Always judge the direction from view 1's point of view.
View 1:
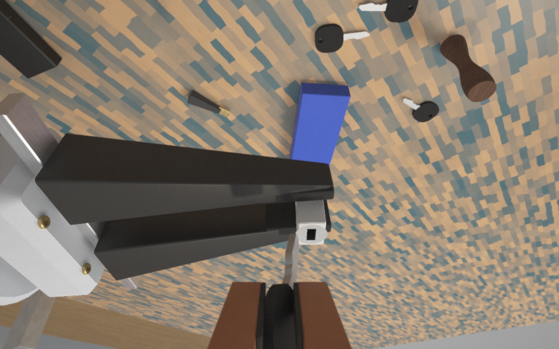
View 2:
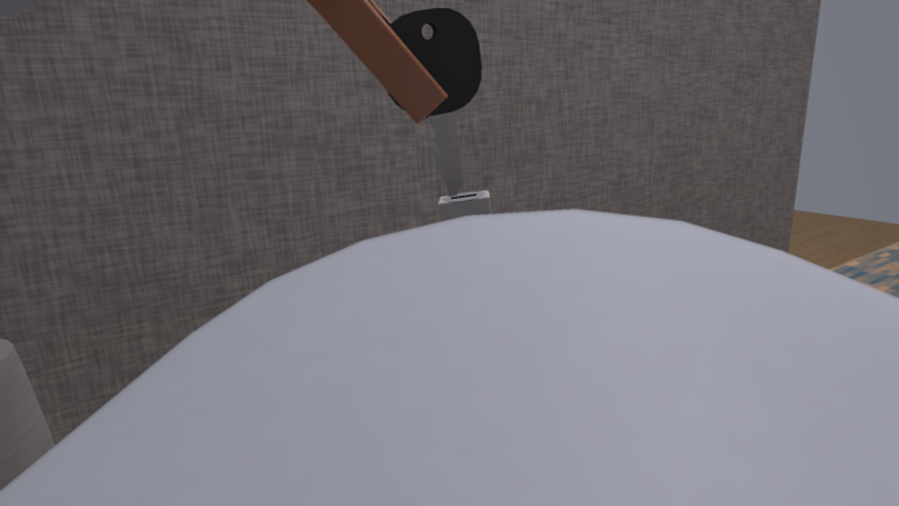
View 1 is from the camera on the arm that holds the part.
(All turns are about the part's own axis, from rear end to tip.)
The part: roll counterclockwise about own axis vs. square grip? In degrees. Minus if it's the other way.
+21
